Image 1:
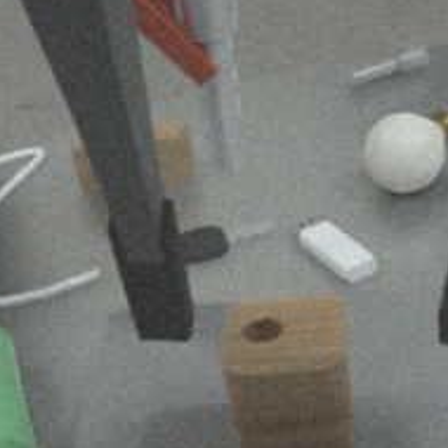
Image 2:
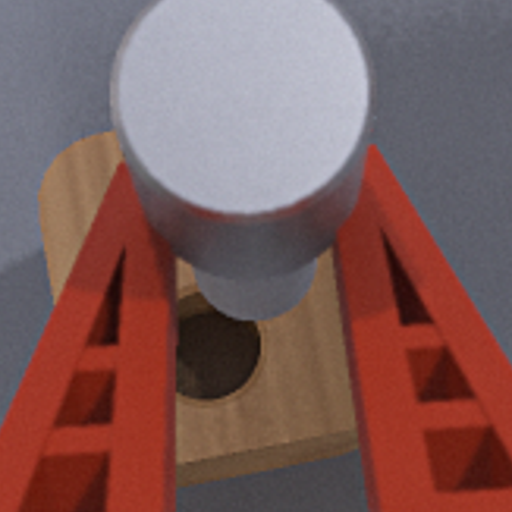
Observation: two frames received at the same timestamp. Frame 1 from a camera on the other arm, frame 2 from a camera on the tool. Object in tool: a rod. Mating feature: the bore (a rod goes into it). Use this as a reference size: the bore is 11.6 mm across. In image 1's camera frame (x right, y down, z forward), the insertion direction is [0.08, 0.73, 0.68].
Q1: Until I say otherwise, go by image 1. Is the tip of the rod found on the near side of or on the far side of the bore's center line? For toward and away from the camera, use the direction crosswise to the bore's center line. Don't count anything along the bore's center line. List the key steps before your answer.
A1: Tip at (228, 161), bore at (262, 328)
Gap along the axis ≈ 59.4 mm
Pushed straight in, it lands at (257, 340)
Its miss has a component of 11.1 px to the near side
Scale that way ≈ 2.08 px/mm
Offset = 11.1 / 2.08 = 5.3 mm
=> Near side
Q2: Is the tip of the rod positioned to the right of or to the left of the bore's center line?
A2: Left
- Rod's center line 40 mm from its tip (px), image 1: (206, 14)
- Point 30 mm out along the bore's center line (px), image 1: (249, 244)
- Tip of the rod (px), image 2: (254, 258)
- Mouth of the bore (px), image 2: (206, 344)
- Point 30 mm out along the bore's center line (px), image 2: (195, 306)
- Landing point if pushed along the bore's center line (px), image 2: (260, 347)
